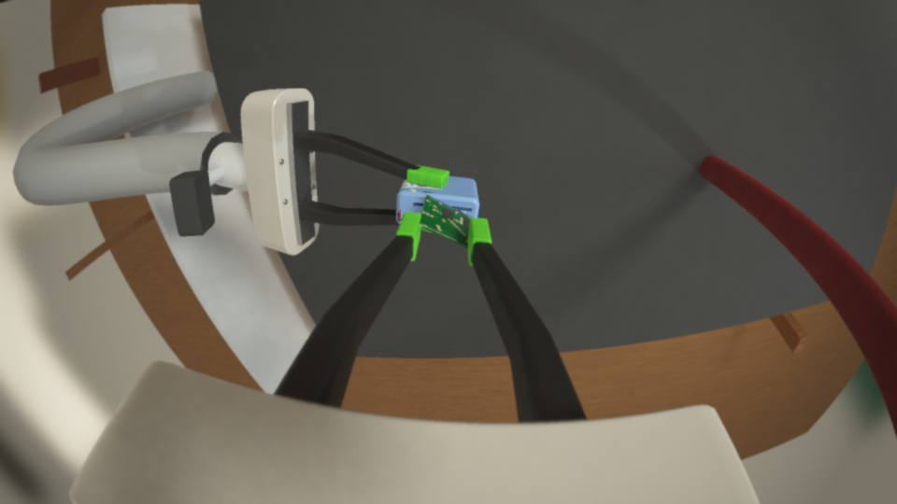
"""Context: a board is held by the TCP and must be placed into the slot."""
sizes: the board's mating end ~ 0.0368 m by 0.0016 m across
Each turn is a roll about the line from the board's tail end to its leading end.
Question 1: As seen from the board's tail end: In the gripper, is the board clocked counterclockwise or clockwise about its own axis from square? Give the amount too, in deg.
clockwise, 23°

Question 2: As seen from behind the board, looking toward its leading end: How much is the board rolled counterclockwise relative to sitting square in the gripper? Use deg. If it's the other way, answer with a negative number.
-23

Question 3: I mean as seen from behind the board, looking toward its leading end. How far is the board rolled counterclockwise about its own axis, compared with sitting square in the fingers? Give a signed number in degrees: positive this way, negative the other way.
-23

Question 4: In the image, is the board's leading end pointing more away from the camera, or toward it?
away
